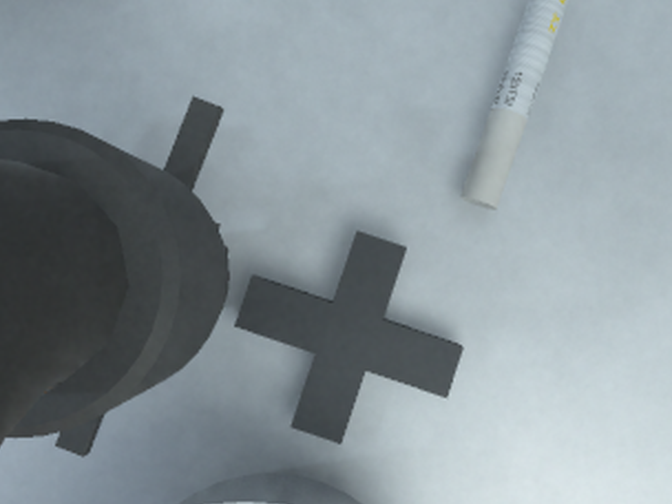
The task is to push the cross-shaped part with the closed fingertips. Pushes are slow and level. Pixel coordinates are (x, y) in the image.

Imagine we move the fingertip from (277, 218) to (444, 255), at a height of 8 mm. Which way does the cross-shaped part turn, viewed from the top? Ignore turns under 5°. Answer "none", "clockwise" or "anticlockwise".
clockwise

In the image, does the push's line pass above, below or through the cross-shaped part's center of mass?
Above it

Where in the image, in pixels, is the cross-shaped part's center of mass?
(349, 335)
